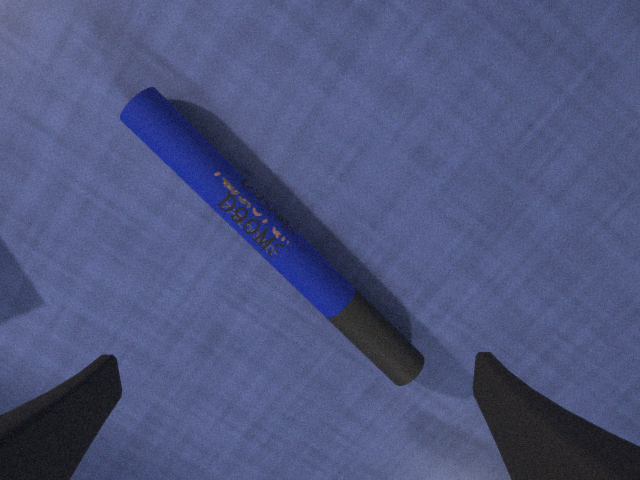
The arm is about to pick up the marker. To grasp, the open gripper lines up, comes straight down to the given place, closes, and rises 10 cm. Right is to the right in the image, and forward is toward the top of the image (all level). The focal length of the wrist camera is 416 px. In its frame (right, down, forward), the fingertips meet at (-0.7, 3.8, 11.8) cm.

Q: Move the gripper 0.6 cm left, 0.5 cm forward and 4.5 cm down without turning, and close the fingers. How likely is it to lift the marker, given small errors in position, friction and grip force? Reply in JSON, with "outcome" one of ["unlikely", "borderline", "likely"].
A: {"outcome": "likely"}
